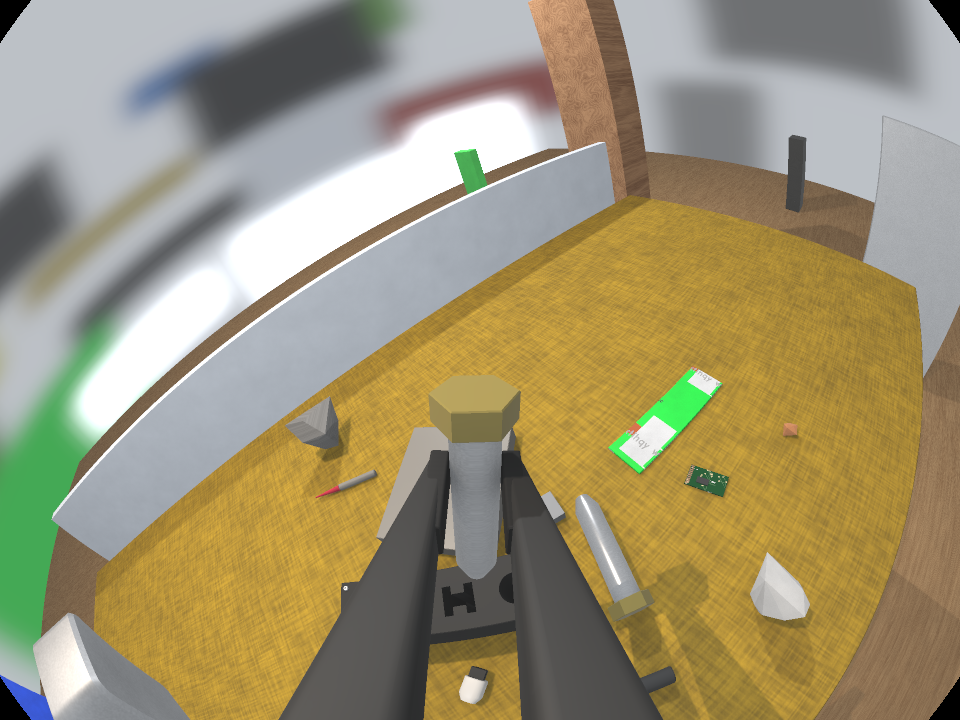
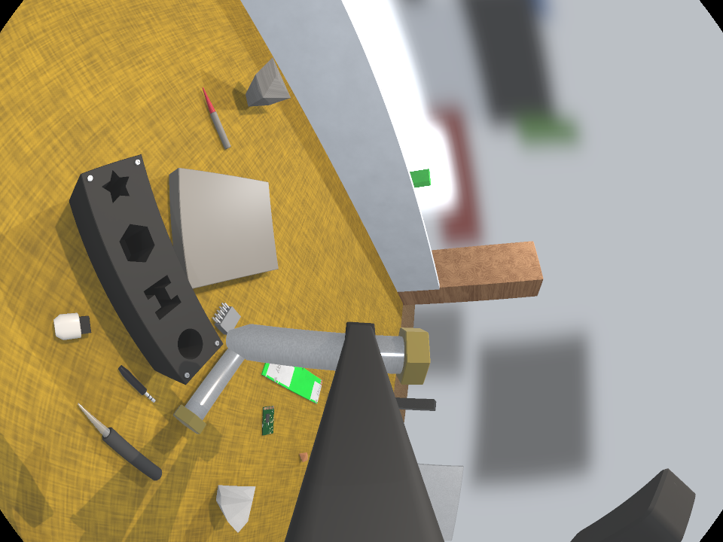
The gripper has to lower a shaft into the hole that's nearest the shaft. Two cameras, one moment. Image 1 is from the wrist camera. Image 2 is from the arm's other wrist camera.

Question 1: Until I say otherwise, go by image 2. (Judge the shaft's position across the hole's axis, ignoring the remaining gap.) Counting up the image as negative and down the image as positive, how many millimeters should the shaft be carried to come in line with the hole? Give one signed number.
+7.9 mm
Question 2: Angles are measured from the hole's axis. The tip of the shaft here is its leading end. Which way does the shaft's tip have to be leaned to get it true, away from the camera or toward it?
Away
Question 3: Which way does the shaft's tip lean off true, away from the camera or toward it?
Toward
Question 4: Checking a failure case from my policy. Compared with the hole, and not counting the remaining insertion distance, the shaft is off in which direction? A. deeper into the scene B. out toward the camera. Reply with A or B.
B
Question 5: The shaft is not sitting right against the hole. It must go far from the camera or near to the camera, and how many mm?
Far from the camera, by 7.1 mm.
